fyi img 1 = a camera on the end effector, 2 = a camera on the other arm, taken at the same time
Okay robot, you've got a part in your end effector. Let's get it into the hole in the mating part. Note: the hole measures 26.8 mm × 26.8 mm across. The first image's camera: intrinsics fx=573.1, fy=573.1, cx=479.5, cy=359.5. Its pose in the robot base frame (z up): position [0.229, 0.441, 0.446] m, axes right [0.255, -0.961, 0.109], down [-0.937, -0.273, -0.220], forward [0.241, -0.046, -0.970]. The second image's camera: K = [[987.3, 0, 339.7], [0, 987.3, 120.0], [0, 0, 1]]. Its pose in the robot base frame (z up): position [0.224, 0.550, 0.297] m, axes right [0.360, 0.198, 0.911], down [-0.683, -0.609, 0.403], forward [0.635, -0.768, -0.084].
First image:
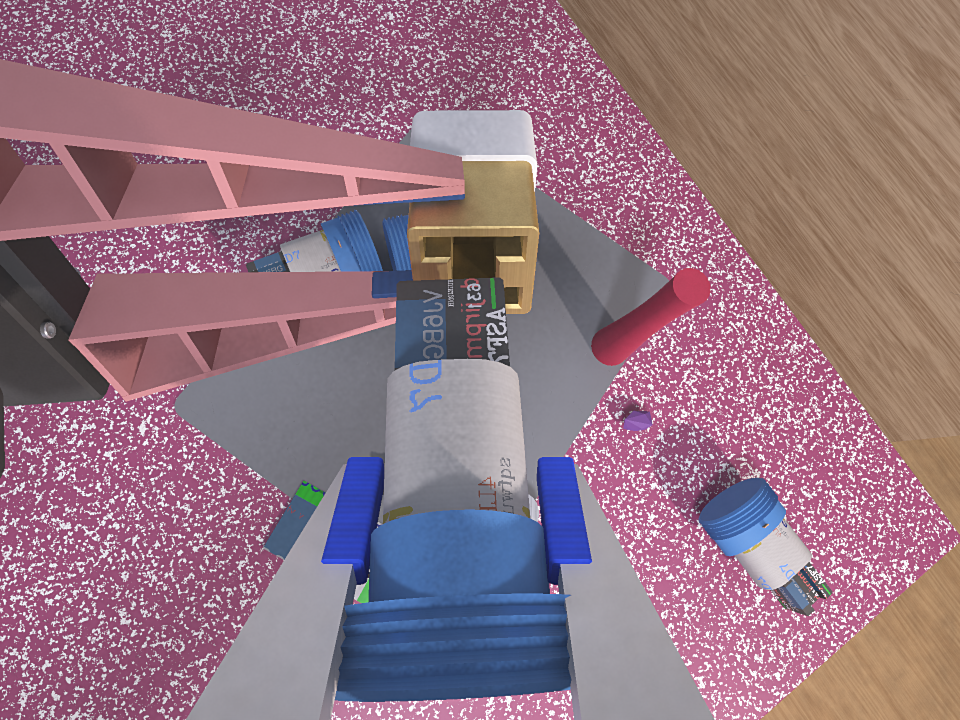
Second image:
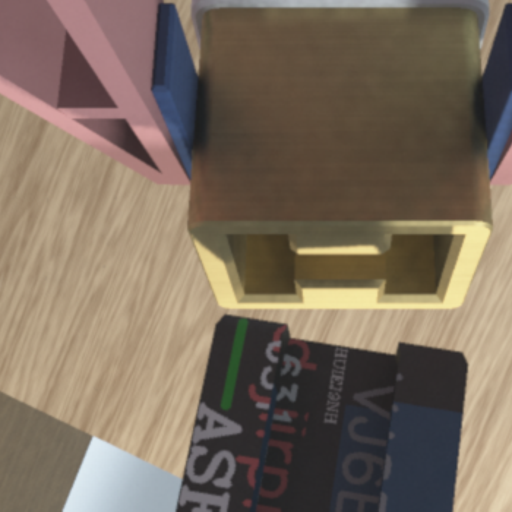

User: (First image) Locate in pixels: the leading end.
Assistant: (452, 306)

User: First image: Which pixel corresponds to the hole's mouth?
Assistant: (473, 275)

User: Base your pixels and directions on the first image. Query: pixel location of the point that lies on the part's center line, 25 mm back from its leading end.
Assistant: (454, 390)

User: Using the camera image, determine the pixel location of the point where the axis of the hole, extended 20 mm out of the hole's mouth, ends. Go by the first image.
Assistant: (474, 329)

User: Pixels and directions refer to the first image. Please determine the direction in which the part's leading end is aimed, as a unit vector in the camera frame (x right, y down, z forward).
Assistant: [-0.05, -0.89, 0.46]

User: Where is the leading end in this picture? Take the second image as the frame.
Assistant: (342, 356)

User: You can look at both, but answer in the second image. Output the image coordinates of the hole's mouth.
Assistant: (340, 272)

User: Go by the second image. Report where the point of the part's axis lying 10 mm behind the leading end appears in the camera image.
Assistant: (328, 445)

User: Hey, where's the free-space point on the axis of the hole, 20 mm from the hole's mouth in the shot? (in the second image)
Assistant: (340, 435)

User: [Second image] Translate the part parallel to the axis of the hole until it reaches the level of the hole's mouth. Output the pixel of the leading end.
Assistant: (342, 257)

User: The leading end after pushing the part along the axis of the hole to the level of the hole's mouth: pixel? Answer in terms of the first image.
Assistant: (452, 274)

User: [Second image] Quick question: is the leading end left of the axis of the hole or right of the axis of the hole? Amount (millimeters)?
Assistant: 0.3 mm right

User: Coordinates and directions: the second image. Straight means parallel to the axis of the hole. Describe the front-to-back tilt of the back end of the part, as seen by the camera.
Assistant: Leaning away from the camera

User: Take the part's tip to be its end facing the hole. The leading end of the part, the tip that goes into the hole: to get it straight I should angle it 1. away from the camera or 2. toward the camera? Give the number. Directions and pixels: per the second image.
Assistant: 1

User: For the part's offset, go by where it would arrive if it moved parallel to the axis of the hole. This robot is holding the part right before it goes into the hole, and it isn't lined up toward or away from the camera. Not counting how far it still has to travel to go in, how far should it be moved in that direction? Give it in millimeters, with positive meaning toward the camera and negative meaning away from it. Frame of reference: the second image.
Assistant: -5.9 mm

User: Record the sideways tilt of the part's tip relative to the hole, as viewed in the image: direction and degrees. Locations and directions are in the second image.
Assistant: Right, 9°

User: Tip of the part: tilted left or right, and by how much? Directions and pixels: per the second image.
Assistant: Right by 9°

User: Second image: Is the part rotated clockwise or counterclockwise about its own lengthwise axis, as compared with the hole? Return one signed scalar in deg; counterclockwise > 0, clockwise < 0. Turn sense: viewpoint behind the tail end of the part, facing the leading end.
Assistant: 0
